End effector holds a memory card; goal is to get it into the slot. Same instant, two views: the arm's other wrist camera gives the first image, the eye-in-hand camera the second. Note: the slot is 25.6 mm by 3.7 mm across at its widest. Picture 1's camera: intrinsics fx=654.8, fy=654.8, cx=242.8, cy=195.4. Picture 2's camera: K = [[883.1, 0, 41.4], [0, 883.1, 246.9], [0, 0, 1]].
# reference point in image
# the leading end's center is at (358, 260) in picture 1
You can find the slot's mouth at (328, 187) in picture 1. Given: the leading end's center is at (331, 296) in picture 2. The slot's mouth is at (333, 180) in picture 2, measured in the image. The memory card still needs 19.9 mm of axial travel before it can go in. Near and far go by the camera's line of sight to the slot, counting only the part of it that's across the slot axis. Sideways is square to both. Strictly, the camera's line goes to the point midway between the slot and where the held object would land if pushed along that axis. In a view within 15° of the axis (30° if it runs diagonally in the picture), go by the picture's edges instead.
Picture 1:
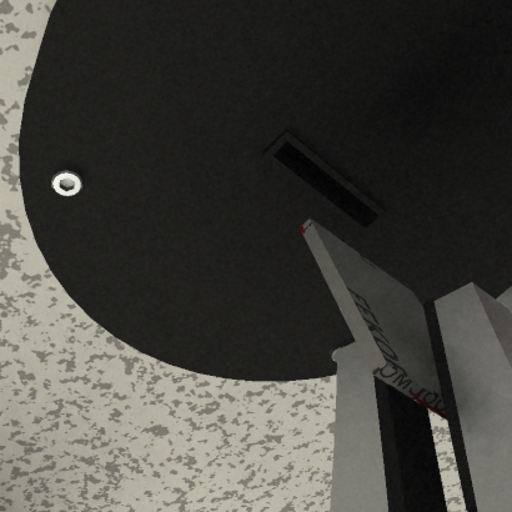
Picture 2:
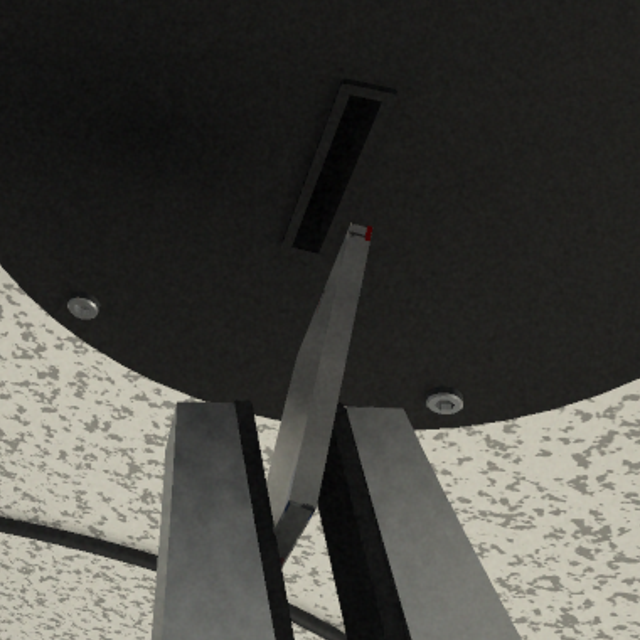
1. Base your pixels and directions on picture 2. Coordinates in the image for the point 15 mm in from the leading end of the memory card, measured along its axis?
(306, 407)

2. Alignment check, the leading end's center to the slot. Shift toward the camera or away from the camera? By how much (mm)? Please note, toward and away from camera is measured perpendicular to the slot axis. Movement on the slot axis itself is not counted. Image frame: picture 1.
0.6 mm toward

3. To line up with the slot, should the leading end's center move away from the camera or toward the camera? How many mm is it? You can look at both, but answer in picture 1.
0.6 mm toward

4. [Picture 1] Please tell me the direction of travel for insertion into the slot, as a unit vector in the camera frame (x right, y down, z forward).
[-0.15, -0.54, 0.82]

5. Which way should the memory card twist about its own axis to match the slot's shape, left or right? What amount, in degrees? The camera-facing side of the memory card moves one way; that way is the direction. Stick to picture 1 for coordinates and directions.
1.8° right

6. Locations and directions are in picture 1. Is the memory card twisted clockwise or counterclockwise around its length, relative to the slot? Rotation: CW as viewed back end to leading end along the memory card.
counterclockwise

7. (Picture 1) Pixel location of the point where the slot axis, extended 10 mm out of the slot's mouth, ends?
(344, 219)

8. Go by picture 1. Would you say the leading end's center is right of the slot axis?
no

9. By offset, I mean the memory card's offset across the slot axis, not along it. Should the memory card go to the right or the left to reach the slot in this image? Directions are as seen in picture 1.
The right

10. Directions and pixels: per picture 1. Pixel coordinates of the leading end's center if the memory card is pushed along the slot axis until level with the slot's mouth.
(325, 191)

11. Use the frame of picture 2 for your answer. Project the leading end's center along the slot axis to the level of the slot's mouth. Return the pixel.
(341, 181)

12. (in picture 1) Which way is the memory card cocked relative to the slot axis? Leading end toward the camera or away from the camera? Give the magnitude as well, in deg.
5.2° away

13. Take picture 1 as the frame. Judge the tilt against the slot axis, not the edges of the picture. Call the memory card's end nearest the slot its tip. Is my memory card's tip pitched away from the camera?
Yes.

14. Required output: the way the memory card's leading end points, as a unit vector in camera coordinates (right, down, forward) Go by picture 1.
[-0.17, -0.45, 0.88]

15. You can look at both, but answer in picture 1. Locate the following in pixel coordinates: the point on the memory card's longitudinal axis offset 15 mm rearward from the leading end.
(394, 319)

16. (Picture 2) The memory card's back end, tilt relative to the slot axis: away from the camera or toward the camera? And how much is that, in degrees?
2.4° away
